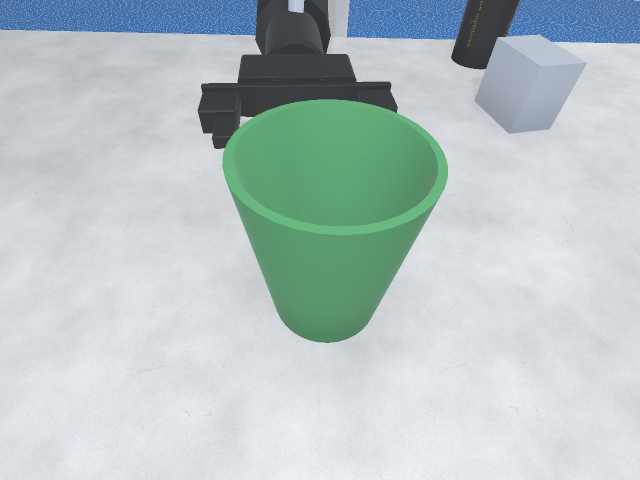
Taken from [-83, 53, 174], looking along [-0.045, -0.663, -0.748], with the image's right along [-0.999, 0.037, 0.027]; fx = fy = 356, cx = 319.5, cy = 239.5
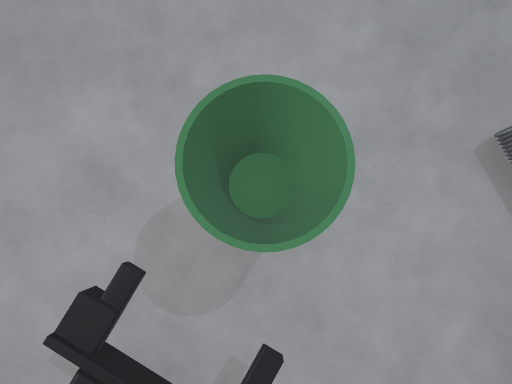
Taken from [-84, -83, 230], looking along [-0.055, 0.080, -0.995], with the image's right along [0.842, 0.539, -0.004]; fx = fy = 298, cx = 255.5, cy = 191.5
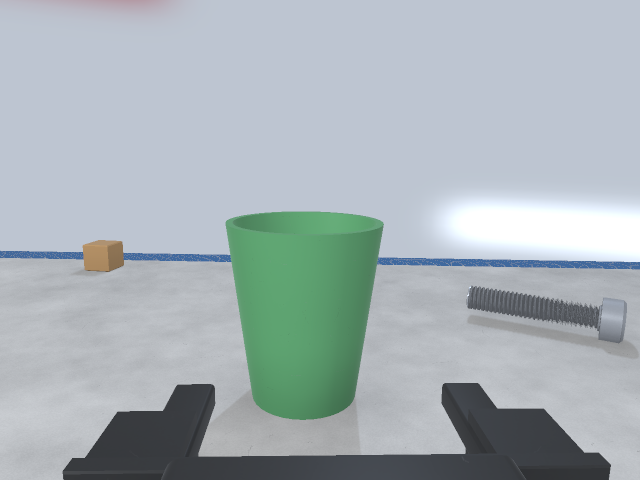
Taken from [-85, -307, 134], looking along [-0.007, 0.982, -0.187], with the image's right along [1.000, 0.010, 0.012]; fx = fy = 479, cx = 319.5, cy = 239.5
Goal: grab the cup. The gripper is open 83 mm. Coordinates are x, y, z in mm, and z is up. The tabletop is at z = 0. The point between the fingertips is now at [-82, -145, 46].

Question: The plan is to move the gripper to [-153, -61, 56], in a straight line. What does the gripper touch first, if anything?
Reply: The cup
